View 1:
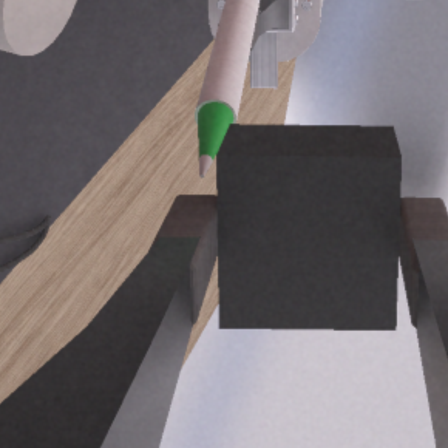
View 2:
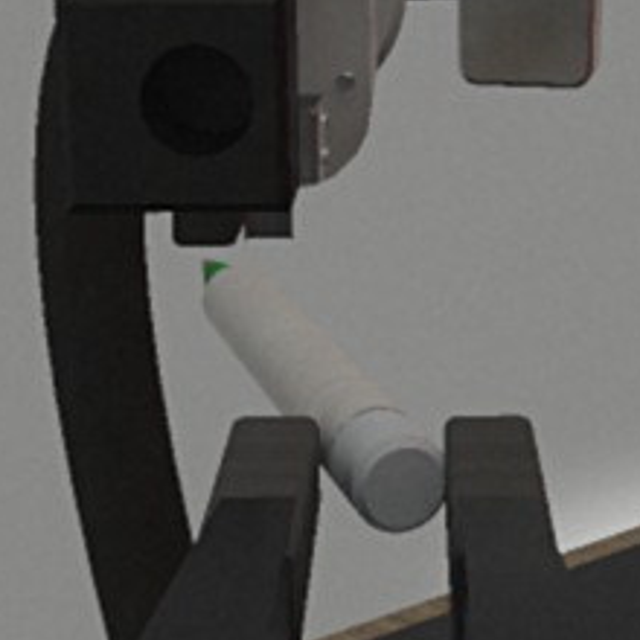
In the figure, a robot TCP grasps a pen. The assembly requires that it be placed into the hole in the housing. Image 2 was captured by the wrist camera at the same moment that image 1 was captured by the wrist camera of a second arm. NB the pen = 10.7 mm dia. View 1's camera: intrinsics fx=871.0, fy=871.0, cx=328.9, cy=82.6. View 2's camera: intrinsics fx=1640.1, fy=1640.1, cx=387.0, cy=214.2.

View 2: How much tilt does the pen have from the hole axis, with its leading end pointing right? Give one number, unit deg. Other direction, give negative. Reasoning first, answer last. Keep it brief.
Leading end at [205, 261]
50 mm back along its center line: [280, 347]
If it were straight, that would be at [158, 357]
The difference has a component of 120.4 px right
At about 7.64 px/mm, that's 120.4 / 7.64 = 15.8 mm
Its rear end leans asin(15.8 / 50) = 18° that way, so its leading end points left
So: -18

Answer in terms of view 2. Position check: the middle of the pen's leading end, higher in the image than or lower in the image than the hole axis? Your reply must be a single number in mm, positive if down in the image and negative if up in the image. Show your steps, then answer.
Leading end at [205, 261], hole at [196, 101]
Gap along the axis ≈ 2.5 mm
Pushed straight in, it lands at [206, 257]
Its miss has a component of 156.7 px down in the image
Scale that way ≈ 6.14 px/mm
Offset = 156.7 / 6.14 = 25.5 mm
So: 25.5
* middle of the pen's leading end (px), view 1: [201, 176]
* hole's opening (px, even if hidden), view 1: [313, 184]
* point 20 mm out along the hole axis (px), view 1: [315, 157]
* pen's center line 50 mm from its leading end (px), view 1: [227, 67]
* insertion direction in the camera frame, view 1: [0.00, 0.21, -0.98]
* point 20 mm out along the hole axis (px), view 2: [179, 122]
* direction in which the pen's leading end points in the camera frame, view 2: [-0.30, -0.20, 0.93]
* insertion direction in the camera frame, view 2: [0.01, -0.22, 0.98]
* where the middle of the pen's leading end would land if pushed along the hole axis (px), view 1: [200, 179]
